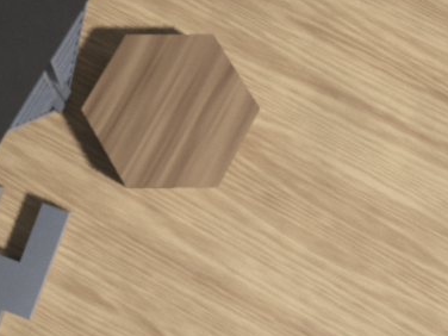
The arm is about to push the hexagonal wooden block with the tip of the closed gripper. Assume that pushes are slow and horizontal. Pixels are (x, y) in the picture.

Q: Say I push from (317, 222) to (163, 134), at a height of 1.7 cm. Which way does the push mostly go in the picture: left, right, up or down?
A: left

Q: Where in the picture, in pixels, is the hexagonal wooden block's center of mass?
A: (168, 113)

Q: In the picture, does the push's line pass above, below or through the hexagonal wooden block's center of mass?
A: Below it

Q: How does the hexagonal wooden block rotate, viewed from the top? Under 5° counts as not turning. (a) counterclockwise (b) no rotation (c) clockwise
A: c
